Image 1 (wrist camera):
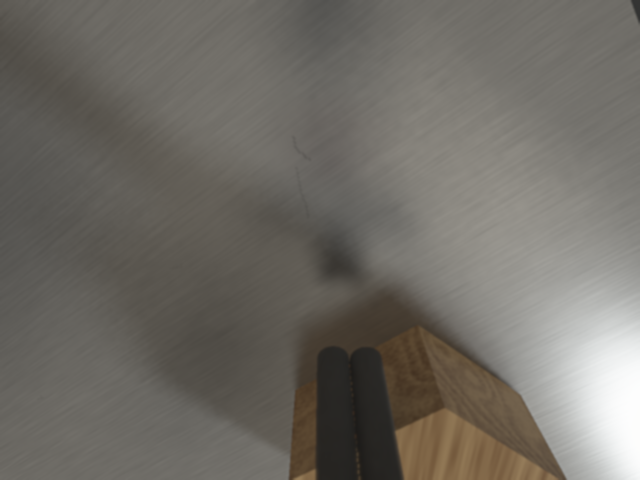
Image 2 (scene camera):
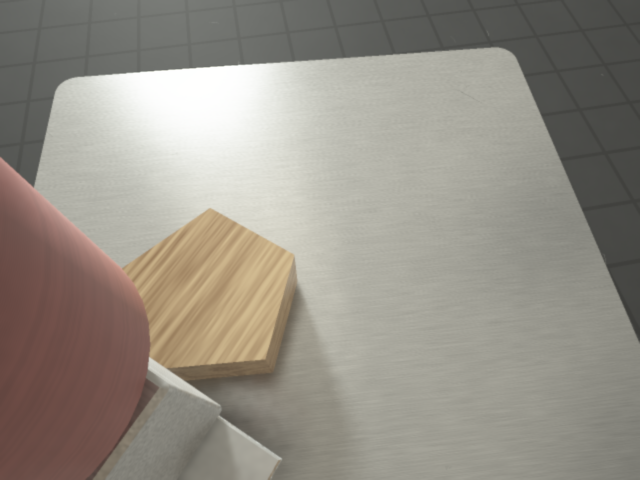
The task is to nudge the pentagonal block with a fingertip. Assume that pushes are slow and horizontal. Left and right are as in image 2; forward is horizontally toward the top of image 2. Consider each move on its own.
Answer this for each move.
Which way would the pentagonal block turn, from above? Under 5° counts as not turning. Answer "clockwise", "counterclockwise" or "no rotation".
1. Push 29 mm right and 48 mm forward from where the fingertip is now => counterclockwise
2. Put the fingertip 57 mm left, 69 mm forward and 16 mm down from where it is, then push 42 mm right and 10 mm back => no rotation
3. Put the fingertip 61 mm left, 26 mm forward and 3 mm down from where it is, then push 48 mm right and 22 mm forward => no rotation
